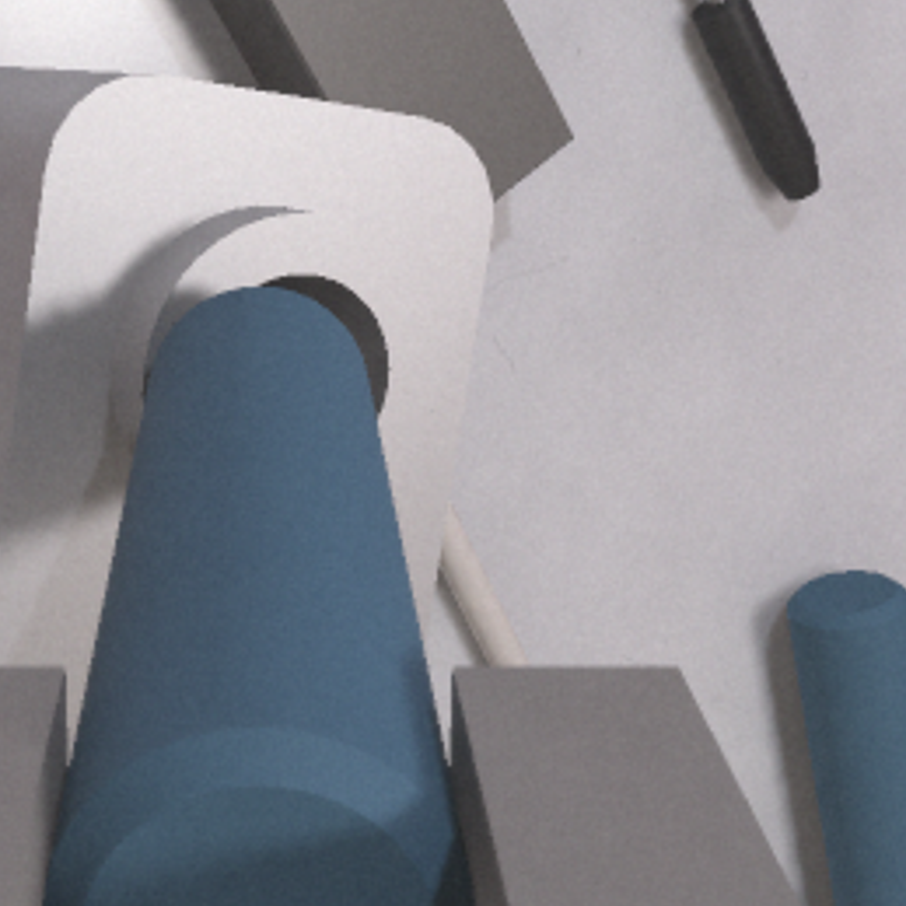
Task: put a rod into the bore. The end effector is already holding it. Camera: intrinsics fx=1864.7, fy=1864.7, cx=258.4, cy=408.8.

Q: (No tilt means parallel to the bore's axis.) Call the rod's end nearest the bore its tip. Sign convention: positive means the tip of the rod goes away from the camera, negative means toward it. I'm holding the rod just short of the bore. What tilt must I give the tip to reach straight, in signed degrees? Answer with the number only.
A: -21.5

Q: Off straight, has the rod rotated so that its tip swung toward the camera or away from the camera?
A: Away from the camera

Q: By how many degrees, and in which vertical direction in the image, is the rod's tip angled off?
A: 14.6° up

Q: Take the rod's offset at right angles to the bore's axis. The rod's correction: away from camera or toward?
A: Away from the camera.

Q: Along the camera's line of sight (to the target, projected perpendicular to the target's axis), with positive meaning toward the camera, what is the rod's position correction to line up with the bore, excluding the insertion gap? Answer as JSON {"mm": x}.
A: {"mm": -7}
